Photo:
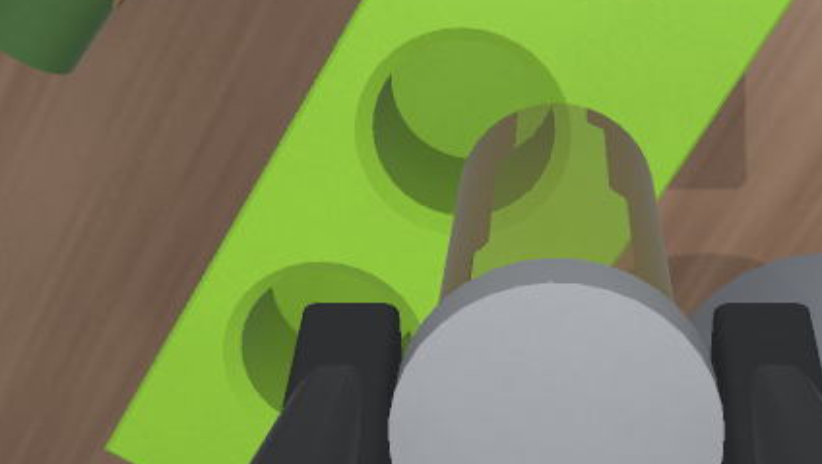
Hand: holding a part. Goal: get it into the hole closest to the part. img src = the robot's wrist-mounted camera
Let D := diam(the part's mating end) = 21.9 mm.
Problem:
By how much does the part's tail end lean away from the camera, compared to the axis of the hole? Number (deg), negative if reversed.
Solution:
0
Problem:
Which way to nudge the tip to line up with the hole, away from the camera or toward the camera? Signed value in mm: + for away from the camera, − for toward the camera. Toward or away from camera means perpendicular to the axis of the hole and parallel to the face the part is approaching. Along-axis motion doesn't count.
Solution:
-0.4
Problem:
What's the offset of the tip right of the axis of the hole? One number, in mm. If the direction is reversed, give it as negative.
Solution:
11.6
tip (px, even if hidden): (556, 194)
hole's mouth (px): (462, 134)
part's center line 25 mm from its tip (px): (556, 277)
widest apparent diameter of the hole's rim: 184 px
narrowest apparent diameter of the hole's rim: 175 px
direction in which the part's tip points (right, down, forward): [0.00, -0.36, 0.93]
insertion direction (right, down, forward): [0.00, -0.36, 0.93]
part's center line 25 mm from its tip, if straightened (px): (556, 277)
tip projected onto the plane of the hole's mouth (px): (556, 146)
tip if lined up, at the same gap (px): (453, 182)
